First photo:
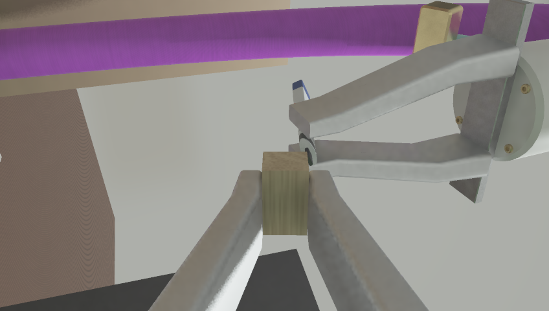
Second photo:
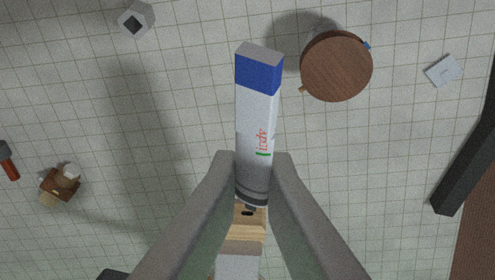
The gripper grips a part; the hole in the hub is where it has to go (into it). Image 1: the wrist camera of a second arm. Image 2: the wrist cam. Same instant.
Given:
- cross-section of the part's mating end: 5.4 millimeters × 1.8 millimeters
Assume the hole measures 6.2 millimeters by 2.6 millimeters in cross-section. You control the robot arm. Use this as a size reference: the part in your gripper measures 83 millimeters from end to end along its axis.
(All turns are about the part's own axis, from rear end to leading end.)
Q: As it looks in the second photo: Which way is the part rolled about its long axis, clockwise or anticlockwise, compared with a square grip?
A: Clockwise
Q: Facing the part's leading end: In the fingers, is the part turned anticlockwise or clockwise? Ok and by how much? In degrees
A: Anticlockwise, 24.9 degrees
